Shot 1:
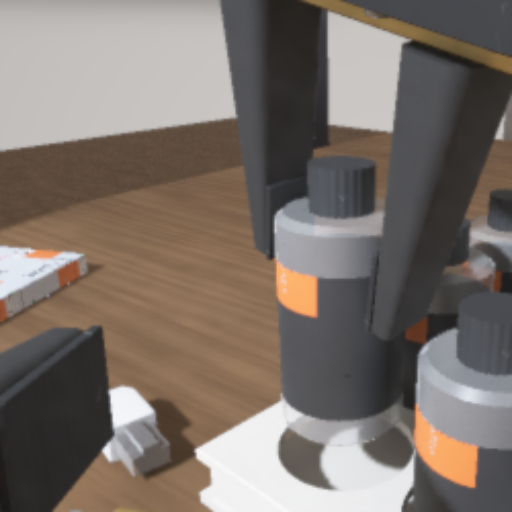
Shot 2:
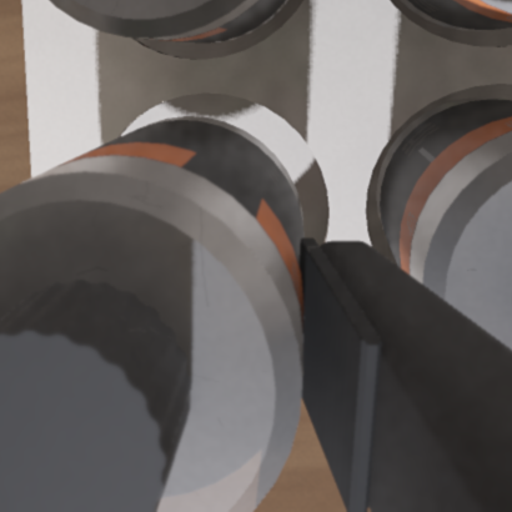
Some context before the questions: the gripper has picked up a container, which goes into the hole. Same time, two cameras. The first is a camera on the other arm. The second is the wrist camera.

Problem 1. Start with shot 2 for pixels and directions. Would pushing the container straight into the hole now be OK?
Yes. It's lined up and straight, so guide it straight in.
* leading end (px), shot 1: (343, 412)
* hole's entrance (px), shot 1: (346, 443)
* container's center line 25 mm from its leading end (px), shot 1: (342, 334)
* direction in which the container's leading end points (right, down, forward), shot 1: [-0.02, 0.94, 0.33]
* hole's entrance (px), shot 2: (207, 211)
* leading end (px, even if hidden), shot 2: (192, 223)
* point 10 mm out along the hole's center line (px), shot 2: (200, 223)
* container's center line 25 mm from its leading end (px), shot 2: (164, 266)
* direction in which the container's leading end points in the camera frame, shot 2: [0.22, -0.11, 0.97]
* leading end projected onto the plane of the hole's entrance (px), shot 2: (200, 211)
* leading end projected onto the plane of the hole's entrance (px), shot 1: (343, 441)

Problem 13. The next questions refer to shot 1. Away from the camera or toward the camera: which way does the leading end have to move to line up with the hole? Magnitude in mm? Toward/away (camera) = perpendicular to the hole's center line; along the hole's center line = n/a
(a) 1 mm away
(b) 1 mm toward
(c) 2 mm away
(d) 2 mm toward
b

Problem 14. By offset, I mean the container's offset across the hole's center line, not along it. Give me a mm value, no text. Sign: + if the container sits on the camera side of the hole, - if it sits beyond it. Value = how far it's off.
-1
